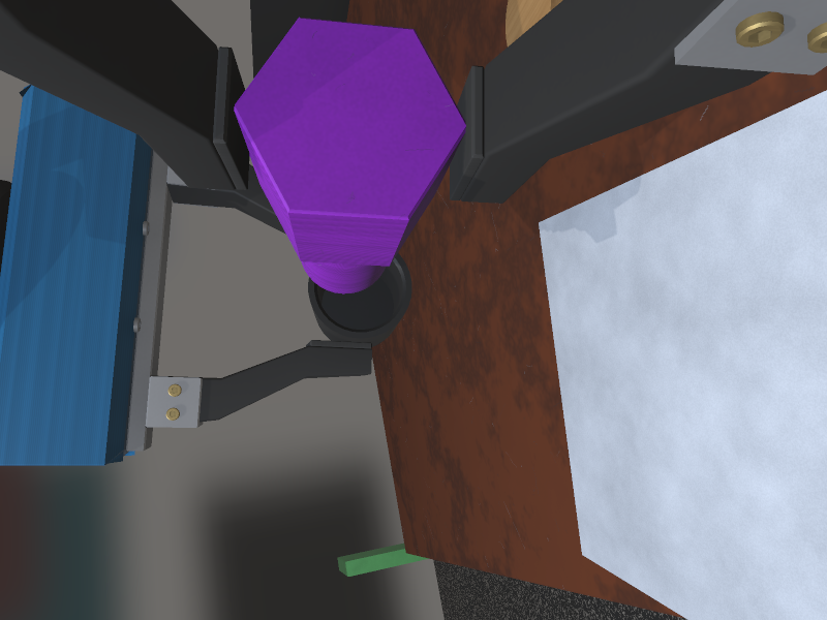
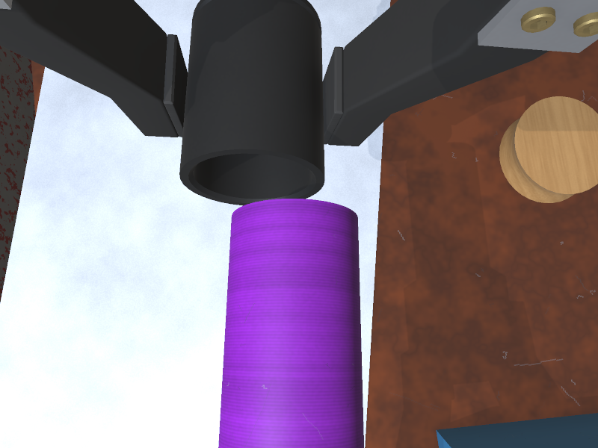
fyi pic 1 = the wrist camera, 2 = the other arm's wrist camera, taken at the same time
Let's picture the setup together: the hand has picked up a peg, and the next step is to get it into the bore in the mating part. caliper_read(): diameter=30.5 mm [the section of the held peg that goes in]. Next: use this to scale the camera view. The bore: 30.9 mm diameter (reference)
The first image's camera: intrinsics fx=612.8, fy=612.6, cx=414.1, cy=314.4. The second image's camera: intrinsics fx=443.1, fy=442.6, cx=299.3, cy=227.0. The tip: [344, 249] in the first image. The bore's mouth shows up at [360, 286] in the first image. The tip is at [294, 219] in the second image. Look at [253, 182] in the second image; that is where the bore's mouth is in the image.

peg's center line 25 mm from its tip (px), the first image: [345, 230]
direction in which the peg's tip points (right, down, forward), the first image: [-0.13, 0.13, 0.98]
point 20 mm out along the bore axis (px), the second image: [251, 256]
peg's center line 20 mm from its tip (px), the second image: [293, 302]
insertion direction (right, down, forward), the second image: [0.00, -0.96, 0.29]
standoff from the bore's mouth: 12.1 mm
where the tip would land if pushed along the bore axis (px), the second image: [294, 174]
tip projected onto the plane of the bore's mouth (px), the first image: [344, 258]

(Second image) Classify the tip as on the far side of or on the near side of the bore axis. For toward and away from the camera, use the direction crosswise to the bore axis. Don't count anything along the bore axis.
near side

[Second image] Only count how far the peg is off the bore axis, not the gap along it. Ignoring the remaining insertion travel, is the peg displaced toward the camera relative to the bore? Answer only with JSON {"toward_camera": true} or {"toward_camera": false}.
{"toward_camera": true}

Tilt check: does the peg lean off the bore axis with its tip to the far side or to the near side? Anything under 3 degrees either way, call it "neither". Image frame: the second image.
neither

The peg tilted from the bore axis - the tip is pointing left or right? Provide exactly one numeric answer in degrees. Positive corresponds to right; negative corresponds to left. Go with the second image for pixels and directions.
1

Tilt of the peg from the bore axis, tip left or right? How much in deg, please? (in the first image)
1 degree left

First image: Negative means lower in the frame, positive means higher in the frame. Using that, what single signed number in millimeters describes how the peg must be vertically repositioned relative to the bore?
-10.5 mm

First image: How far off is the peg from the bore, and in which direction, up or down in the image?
10.5 mm up
